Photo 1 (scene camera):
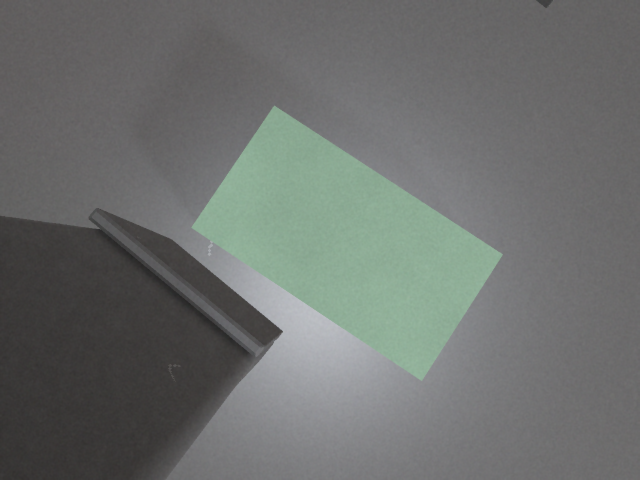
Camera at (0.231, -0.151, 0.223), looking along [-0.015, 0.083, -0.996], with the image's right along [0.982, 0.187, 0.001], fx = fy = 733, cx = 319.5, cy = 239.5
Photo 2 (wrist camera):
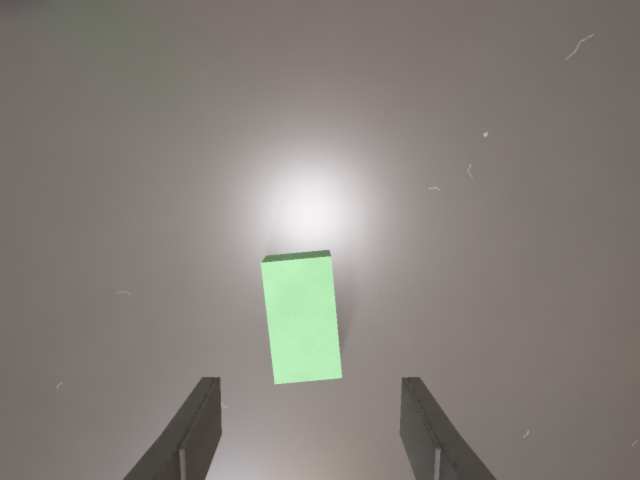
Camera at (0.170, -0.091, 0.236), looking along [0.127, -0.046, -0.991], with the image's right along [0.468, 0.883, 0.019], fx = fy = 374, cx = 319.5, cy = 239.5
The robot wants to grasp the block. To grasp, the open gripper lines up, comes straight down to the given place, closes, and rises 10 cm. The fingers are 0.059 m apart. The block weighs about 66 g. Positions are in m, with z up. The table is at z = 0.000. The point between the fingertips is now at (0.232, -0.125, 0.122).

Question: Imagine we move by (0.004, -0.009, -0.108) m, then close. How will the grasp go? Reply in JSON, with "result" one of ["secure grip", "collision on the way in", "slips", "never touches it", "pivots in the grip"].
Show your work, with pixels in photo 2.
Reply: Open fingertips: (254, 316) and (350, 316)
Their height above the table: 0.014 m
Way in: clear.
The fingers overlap it by 0.010 m from their tips.
Width at the pads: 0.042 m
Once gripped, the pads press on it about 5° from head-on.
Weight: about 66 g
Center of mass: (302, 314), 0.001 m horizontally from the middle of where it's gripped
The pads can hold that.
Answer: {"result": "secure grip"}

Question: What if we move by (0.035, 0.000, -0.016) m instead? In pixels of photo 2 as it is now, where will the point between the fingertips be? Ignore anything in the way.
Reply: (354, 456)

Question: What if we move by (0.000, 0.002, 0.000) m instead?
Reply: (315, 403)

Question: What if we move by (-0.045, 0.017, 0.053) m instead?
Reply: (274, 326)

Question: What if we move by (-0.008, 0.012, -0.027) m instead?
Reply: (329, 335)

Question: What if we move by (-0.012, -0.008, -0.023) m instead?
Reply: (277, 354)

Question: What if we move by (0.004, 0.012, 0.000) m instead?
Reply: (350, 399)

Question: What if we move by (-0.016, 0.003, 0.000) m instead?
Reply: (295, 361)

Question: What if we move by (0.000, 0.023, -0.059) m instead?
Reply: (353, 314)
